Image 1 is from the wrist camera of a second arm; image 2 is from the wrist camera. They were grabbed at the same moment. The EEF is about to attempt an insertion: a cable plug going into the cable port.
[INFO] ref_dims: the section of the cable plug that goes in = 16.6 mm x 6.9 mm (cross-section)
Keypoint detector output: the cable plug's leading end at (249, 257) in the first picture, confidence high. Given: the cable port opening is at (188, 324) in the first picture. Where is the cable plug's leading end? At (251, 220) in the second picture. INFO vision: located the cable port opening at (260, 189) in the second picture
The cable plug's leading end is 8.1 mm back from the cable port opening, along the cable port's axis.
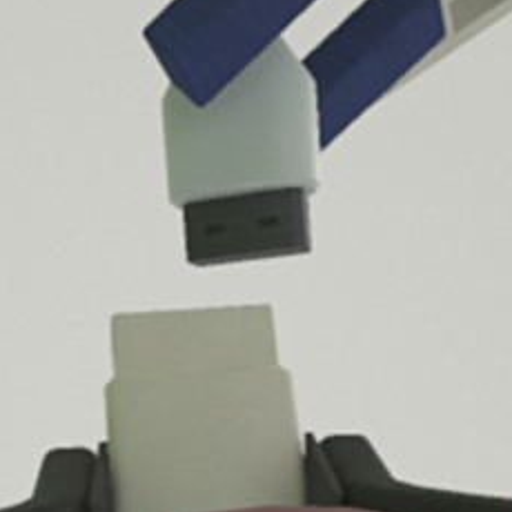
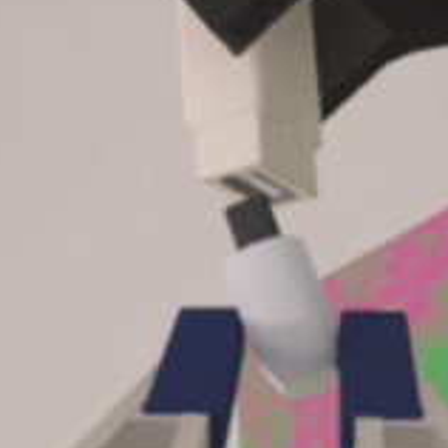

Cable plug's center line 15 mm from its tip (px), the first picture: (240, 143)
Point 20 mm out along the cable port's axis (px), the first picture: (175, 189)
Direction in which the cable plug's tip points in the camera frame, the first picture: [0.08, 0.99, 0.08]
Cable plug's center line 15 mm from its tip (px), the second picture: (283, 306)
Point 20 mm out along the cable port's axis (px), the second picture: (269, 308)
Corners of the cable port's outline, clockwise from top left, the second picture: (215, 179), (255, 169), (303, 198), (264, 207)
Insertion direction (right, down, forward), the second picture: [-0.08, -0.95, 0.29]
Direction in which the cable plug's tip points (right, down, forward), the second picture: [-0.34, -0.86, 0.38]
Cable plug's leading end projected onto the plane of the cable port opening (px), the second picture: (247, 171)
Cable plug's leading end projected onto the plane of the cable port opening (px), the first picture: (255, 313)
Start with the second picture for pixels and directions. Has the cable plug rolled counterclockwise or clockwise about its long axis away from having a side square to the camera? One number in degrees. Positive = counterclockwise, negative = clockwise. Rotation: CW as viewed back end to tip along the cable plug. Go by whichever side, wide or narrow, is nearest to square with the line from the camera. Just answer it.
0
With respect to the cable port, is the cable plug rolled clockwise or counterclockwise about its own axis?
Clockwise
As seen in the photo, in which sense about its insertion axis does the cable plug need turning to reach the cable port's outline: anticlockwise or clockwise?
anticlockwise
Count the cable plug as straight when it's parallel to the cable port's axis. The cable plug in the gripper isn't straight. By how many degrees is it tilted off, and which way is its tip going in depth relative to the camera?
7°, tip away from the camera
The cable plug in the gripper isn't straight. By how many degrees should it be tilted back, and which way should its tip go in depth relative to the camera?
7°, tip toward the camera
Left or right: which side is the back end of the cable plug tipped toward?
Right
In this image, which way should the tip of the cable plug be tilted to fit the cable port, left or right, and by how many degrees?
Right, 15 degrees
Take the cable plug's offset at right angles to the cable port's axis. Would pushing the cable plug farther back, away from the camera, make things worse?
No
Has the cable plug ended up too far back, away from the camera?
No
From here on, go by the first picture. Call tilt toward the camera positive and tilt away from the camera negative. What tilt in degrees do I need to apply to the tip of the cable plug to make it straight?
+16°
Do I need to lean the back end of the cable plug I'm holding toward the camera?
No.
